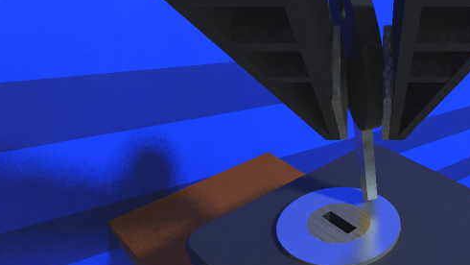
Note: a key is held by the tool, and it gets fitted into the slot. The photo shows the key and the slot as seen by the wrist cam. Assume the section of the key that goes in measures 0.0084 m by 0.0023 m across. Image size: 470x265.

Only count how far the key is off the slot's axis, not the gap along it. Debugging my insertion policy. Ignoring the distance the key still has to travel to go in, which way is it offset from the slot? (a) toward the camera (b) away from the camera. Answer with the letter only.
b
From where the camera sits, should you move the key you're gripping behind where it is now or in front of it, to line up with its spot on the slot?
In front
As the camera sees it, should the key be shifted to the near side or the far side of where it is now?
the near side
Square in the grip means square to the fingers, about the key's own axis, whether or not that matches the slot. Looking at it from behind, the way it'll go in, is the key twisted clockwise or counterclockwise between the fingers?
counterclockwise
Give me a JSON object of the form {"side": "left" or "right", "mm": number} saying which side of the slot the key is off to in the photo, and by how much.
{"side": "right", "mm": 7}
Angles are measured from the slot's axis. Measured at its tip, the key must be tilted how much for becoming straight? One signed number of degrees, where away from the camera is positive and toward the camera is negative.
-5.1°
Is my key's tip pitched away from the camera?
Yes.
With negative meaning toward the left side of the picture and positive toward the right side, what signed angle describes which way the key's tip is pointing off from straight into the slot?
+3.5°
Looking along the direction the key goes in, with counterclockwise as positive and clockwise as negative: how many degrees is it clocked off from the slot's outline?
-29.1°
